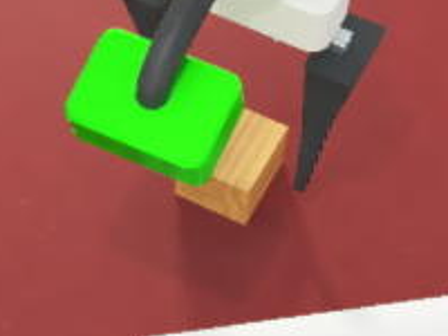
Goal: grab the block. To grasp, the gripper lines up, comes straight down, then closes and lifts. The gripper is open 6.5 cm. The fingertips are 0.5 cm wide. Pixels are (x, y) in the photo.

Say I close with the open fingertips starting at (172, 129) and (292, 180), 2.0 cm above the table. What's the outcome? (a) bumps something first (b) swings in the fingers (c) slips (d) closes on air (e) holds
e
